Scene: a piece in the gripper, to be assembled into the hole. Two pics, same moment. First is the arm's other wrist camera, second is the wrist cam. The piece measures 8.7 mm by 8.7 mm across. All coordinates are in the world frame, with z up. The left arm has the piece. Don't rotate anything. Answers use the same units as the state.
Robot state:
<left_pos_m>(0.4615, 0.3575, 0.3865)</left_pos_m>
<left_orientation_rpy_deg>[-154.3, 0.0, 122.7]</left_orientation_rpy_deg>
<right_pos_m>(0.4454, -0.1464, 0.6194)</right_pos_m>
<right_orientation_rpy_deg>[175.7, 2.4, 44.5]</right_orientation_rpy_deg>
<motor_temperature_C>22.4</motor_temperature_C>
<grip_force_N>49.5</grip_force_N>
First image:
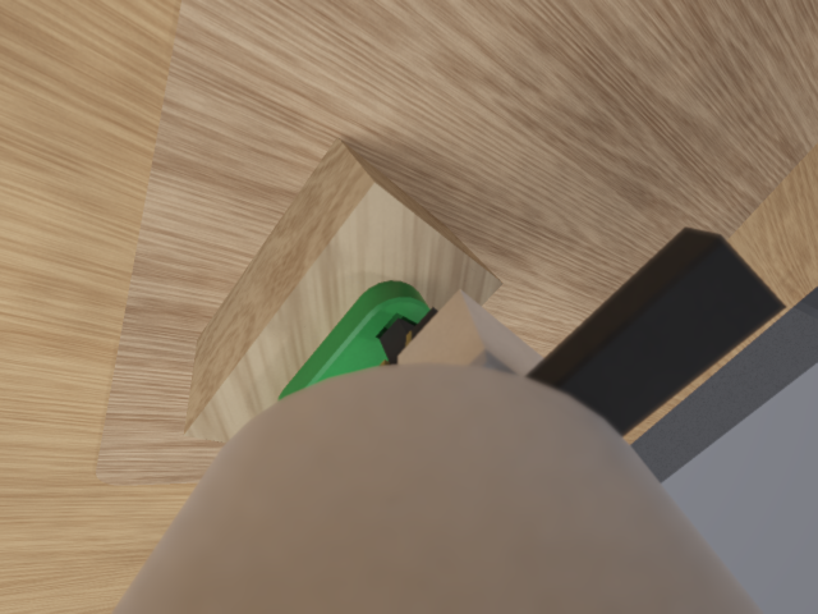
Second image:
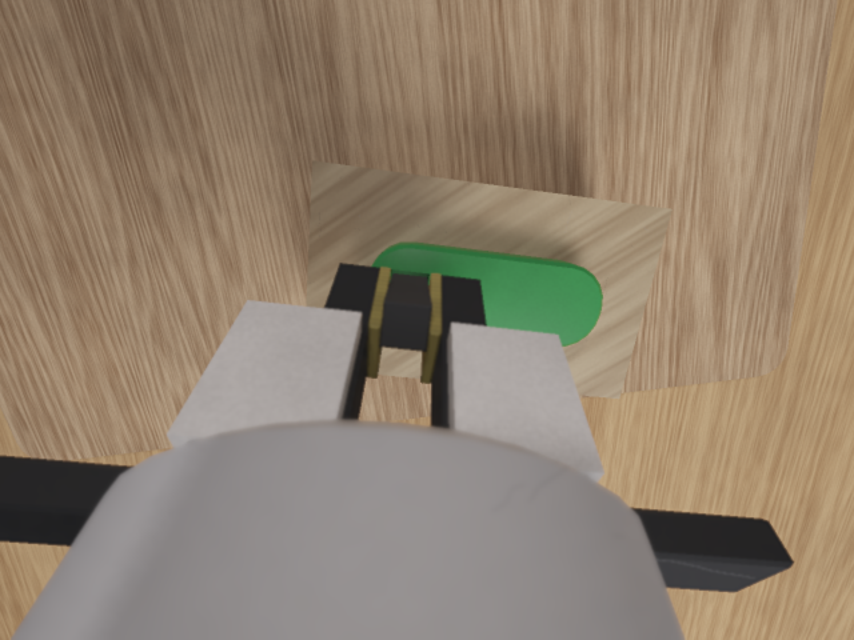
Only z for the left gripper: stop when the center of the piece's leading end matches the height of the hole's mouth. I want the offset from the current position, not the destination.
(0.0000, 0.0000, -0.0010)
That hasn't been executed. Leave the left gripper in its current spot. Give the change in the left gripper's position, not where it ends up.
(0.0000, 0.0000, 0.0000)
